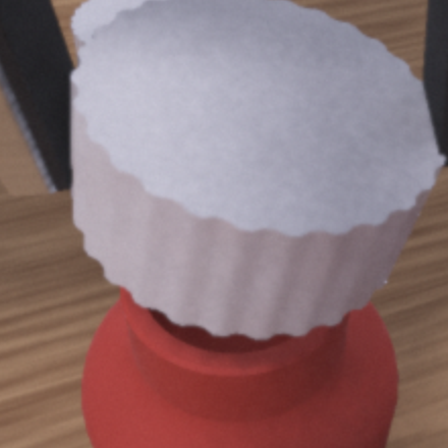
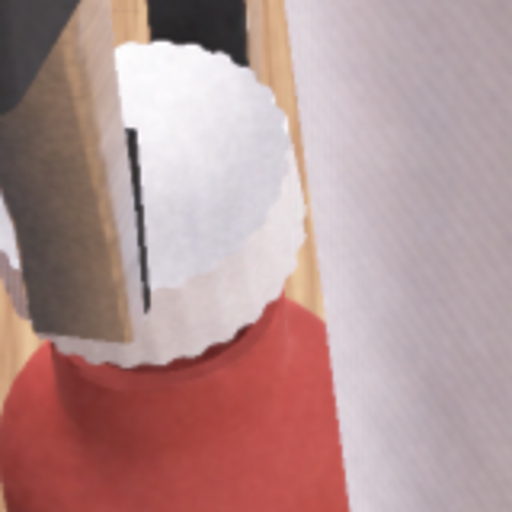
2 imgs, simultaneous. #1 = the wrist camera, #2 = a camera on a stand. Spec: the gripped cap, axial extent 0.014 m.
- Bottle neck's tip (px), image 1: (237, 272)
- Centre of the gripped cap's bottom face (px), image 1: (243, 201)
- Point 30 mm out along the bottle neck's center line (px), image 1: (225, 39)
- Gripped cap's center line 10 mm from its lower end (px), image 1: (261, 125)
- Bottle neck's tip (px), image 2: (166, 300)
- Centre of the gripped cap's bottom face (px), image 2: (154, 236)
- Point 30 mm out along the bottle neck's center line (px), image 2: (140, 105)
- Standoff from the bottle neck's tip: 11.2 mm
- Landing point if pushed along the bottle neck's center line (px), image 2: (163, 306)
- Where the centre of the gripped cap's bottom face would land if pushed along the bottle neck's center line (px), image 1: (246, 272)

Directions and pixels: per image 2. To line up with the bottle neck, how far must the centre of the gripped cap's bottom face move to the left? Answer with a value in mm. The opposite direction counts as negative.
-0.4

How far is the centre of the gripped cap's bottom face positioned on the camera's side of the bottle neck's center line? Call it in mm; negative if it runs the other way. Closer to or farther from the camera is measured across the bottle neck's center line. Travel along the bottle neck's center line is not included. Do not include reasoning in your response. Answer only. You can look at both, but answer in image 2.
+0.8

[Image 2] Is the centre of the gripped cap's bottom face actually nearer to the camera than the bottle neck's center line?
Yes

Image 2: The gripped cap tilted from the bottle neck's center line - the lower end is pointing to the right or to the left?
Right

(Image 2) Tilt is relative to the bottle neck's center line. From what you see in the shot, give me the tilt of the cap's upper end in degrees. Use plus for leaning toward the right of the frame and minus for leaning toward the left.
-4°

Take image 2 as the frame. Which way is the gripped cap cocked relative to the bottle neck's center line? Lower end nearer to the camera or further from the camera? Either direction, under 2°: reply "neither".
Further

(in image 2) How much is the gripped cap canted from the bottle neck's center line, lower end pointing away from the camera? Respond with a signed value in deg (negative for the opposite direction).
+10
